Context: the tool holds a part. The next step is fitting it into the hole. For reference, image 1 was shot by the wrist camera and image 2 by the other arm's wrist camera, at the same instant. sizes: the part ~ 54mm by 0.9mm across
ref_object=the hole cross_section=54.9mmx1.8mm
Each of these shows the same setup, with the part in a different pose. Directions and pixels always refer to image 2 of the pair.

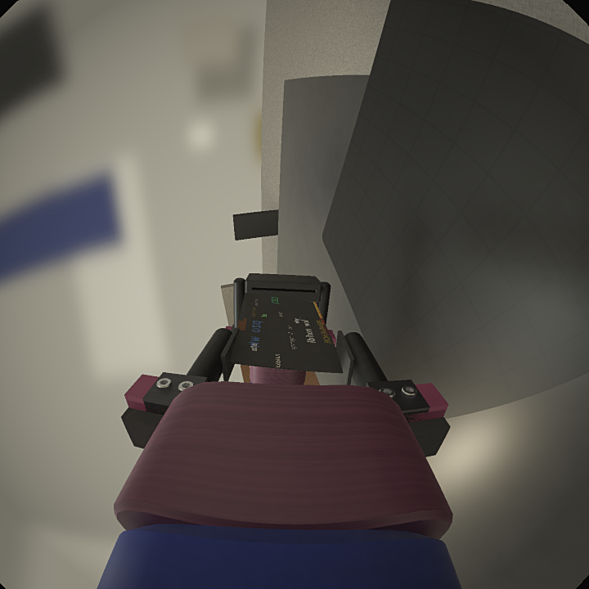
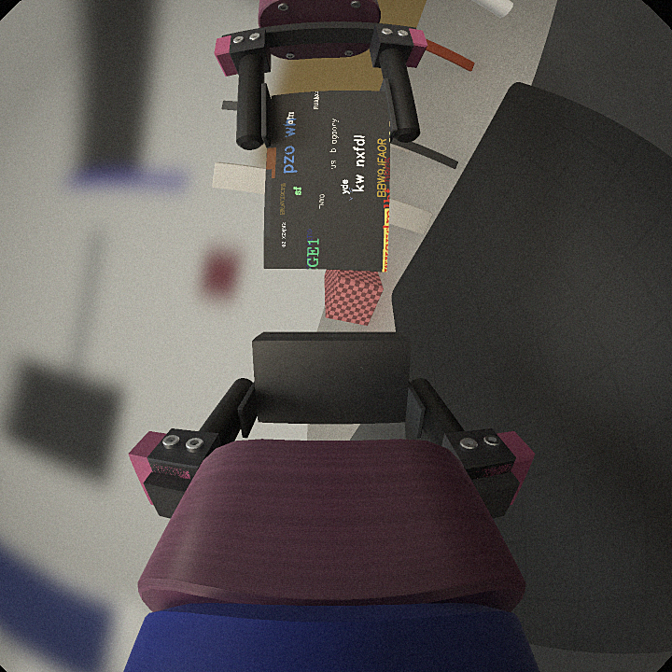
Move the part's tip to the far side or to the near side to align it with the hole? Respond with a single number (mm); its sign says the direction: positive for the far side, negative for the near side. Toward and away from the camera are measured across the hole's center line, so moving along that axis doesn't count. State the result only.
-0.1
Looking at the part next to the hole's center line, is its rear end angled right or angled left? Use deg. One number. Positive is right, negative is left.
1
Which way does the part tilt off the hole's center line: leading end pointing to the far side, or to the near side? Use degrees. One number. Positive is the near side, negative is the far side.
-7
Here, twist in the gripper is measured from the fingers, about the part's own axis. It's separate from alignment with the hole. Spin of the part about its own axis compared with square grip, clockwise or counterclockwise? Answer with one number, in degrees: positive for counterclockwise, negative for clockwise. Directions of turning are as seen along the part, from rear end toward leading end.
-8
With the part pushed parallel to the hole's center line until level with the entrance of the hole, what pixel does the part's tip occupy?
(323, 333)
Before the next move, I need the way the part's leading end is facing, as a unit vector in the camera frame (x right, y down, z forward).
[-0.03, 0.95, 0.31]

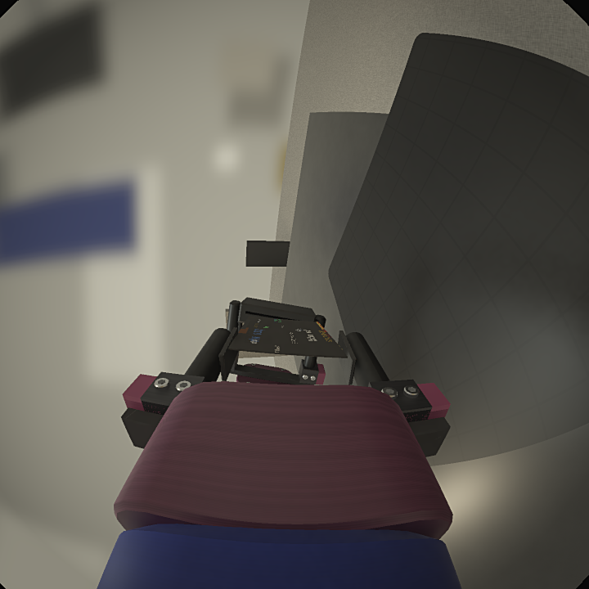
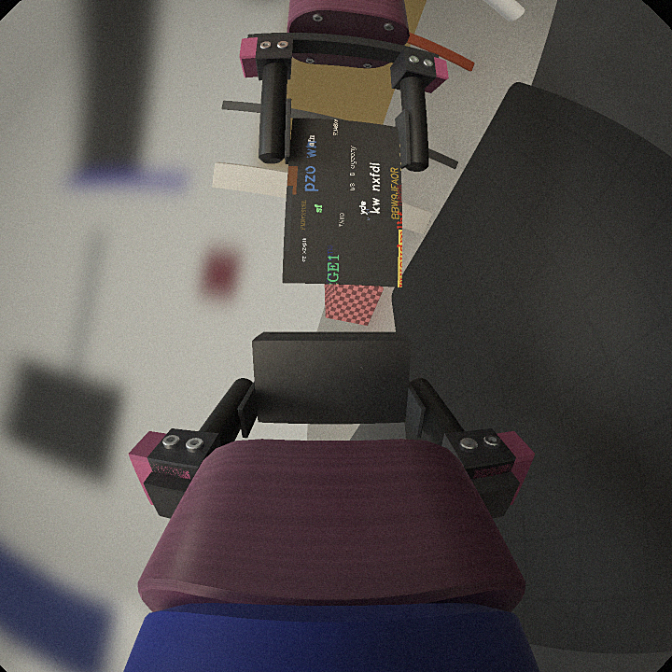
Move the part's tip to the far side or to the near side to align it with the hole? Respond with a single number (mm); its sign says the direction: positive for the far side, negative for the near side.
-4.0
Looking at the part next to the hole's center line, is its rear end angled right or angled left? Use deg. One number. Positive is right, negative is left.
2
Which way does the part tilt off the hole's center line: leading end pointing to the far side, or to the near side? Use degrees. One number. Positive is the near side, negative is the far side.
3
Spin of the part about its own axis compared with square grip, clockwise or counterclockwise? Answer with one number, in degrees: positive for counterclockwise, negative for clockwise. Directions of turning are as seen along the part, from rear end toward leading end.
-4
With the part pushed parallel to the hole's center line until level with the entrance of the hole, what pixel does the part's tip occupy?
(343, 332)
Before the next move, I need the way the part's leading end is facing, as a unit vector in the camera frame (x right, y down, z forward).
[-0.03, 0.99, 0.14]

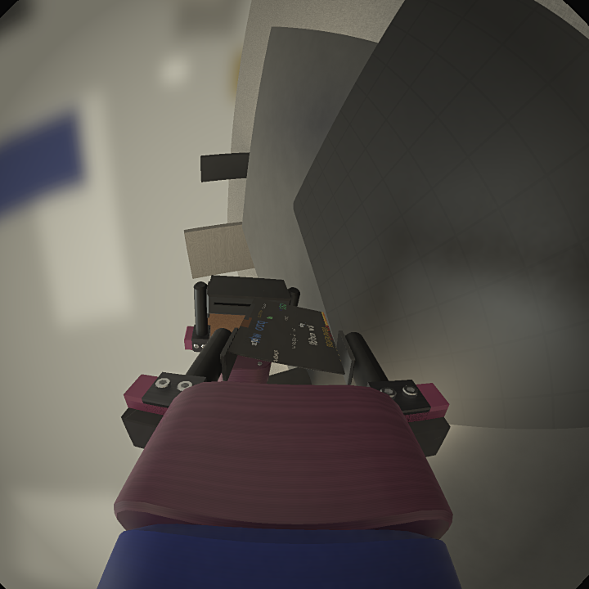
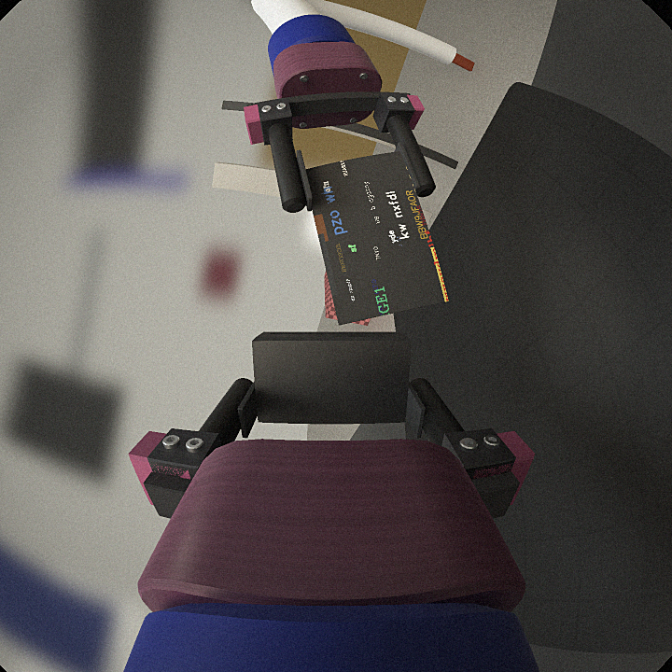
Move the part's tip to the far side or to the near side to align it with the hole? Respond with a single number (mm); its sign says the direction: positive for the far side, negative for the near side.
-10.2
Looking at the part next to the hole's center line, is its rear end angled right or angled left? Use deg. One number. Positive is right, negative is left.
-14
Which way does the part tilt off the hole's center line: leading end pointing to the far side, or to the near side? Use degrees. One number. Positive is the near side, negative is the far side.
9
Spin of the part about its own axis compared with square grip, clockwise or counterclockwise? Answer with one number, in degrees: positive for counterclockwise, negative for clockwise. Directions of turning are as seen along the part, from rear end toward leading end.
-11
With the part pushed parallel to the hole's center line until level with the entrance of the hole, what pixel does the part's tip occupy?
(394, 331)
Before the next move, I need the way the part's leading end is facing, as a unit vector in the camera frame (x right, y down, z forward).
[0.22, 0.98, 0.00]

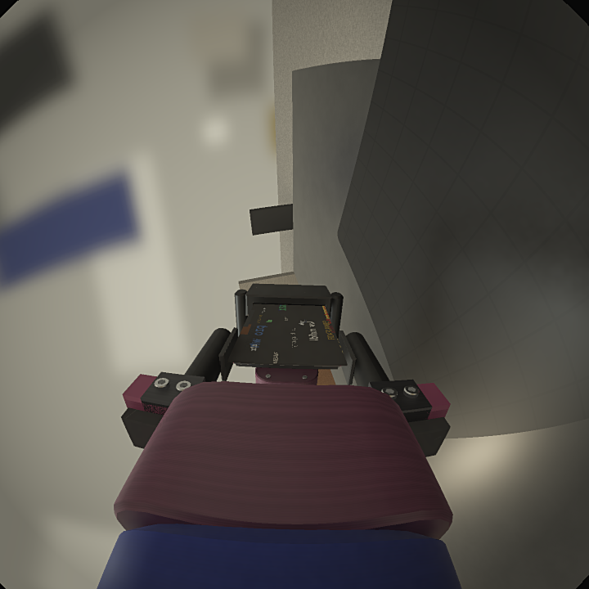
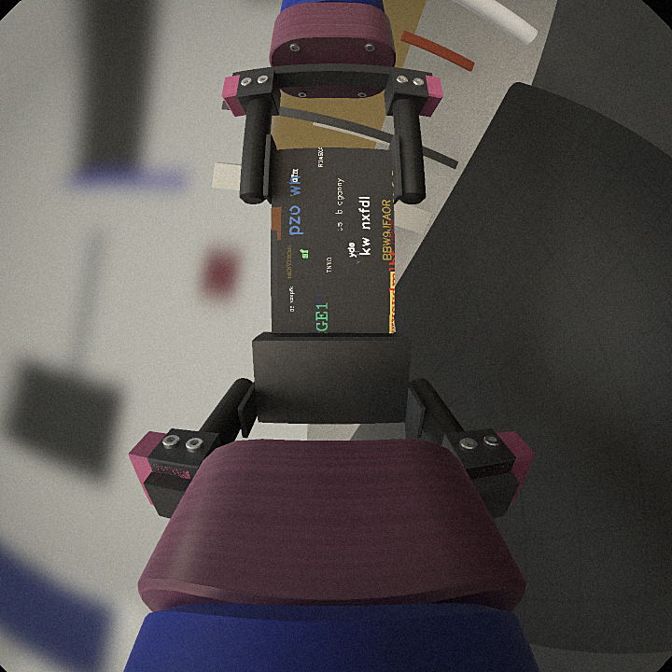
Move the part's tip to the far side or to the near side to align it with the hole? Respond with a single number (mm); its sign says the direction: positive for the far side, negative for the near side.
0.0
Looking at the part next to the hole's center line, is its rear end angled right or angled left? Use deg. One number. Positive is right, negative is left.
0
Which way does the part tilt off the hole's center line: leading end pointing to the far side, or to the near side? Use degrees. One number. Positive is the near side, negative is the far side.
0
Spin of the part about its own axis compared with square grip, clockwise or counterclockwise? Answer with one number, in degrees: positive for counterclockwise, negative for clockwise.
0
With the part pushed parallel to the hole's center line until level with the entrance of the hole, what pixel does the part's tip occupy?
(332, 333)
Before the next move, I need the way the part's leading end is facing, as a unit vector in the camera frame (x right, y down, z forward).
[0.00, 0.98, 0.19]

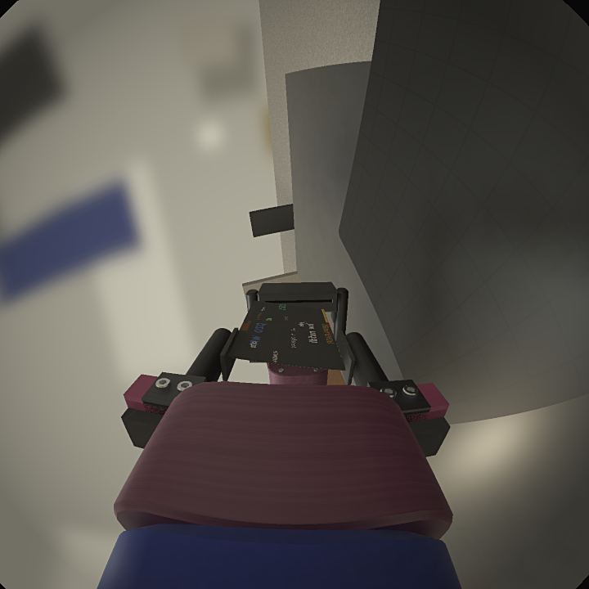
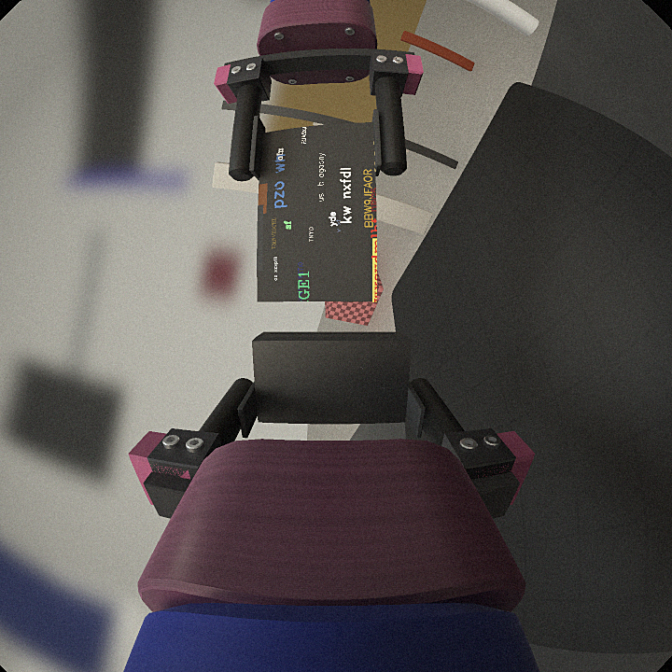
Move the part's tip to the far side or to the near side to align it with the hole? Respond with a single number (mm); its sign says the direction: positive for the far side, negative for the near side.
-1.6
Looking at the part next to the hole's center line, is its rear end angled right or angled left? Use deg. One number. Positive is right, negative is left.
0
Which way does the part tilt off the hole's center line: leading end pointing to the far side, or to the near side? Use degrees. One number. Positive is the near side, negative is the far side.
0
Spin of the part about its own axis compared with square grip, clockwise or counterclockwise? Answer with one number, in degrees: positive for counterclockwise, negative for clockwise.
-6
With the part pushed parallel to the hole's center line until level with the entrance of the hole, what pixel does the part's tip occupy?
(314, 333)
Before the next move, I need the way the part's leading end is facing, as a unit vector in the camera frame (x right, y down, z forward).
[0.00, 0.98, 0.19]
